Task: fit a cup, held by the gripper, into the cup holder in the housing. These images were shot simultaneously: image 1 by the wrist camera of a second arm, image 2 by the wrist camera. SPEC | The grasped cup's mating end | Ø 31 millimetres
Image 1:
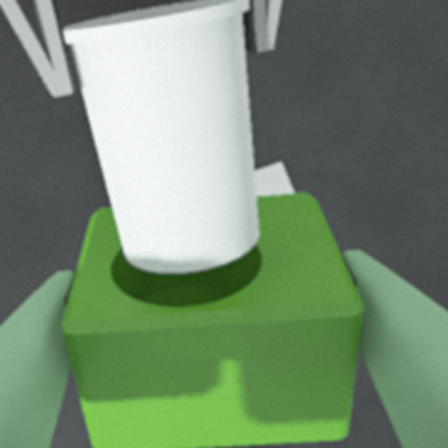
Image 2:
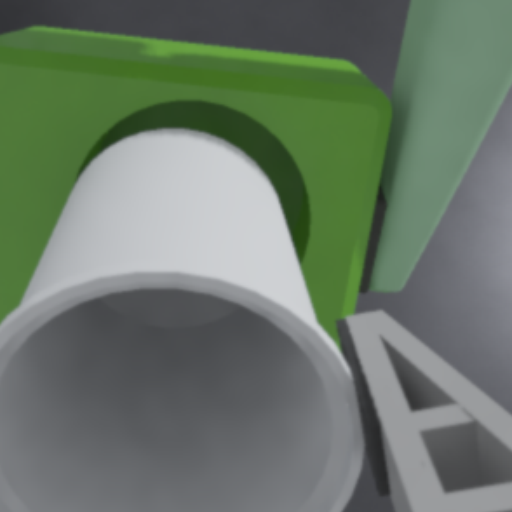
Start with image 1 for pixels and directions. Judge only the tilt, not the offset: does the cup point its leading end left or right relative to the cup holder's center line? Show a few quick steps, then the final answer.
Leading end at [191, 239]
30 mm back along its center line: [169, 108]
If it were straight, that would be at [180, 111]
The difference has a component of 10.6 px left
At about 4.94 px/mm, that's 10.6 / 4.94 = 2.1 mm
Its rear end leans asin(2.1 / 30) = 4° that way, so its leading end points right
Answer: right
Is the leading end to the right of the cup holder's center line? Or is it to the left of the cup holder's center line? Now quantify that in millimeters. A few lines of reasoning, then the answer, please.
Leading end at [191, 239], cup holder at [185, 260]
Gap along the axis ≈ 5.3 mm
Pushed straight in, it lands at [193, 259]
Its miss has a component of 7.4 px right
Scale that way ≈ 4.27 px/mm
Offset = 7.4 / 4.27 = 1.7 mm
Answer: right, 1.7 mm
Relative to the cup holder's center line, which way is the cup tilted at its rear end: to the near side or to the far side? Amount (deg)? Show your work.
Leading end at [191, 239]
30 mm back along its center line: [169, 108]
If it were straight, that would be at [180, 111]
The difference has a component of 4.8 px to the far side
At about 1.56 px/mm, that's 4.8 / 1.56 = 3.1 mm
Its rear end leans asin(3.1 / 30) = 6° that way, so its leading end points to the near side
Answer: far side, 6°
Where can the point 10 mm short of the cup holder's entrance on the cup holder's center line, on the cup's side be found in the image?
[182, 223]
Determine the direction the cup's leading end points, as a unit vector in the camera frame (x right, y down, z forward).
[0.16, 0.87, 0.46]
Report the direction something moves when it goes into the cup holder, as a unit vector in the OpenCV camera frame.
[0.09, 0.83, 0.55]
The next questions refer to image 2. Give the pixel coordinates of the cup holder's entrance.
[189, 223]
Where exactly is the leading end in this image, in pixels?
[174, 236]
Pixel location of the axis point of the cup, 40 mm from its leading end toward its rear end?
[164, 399]
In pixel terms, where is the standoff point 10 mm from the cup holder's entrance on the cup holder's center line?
[183, 243]
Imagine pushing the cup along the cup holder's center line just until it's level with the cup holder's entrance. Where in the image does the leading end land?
[177, 225]
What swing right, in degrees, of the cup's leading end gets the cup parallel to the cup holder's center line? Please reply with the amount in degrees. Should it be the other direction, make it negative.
5
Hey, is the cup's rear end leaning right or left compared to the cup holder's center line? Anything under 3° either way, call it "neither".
right
